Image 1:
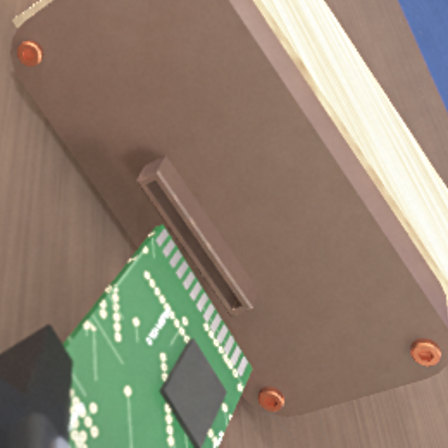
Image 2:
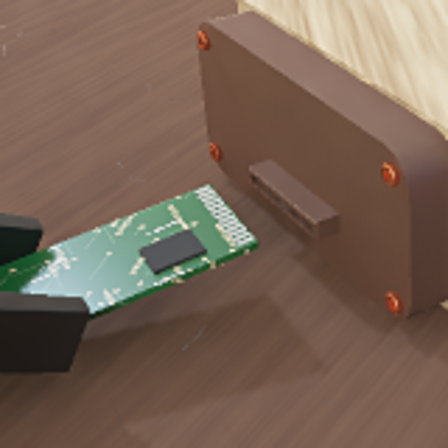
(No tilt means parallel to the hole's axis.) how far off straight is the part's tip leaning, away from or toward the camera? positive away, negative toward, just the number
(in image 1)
-2.1°

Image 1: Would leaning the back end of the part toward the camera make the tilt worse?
No

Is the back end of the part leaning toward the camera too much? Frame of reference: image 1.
No

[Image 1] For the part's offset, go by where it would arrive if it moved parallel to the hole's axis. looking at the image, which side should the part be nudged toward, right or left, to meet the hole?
left

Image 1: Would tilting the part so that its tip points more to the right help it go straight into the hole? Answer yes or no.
no

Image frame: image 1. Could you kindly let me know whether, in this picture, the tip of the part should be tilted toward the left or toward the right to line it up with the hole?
The tip should be tilted toward the left.
